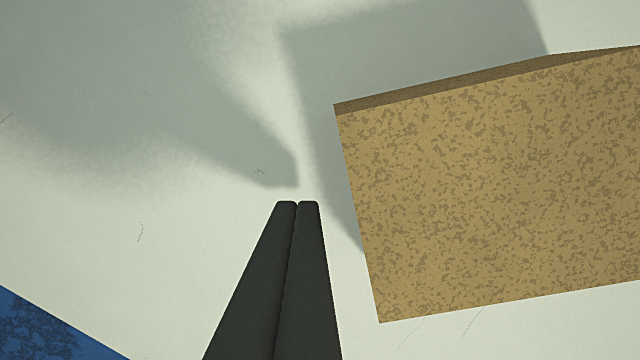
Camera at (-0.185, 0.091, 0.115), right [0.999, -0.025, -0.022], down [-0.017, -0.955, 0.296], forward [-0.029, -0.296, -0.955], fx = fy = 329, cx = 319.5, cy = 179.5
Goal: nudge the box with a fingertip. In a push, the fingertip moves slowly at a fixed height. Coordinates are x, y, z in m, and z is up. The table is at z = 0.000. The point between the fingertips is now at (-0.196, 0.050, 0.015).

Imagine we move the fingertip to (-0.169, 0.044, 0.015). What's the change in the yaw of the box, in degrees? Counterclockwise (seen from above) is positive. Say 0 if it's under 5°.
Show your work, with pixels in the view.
The push goes from (298, 212) to (380, 226).
In the view, it goes mostly right.
The center of mass is at (469, 180). Projected to the push's height, it's at (464, 177).
The push's line passes below the center of mass.
Pushing right, below the center of mass, turns it counterclockwise.
Answer: 12

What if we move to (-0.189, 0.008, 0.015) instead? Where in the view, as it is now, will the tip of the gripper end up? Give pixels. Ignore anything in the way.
(321, 317)

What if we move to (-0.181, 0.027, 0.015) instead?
(343, 271)

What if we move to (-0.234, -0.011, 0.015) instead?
(205, 358)

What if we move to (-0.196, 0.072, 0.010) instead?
(296, 142)

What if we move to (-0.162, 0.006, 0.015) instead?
(397, 322)
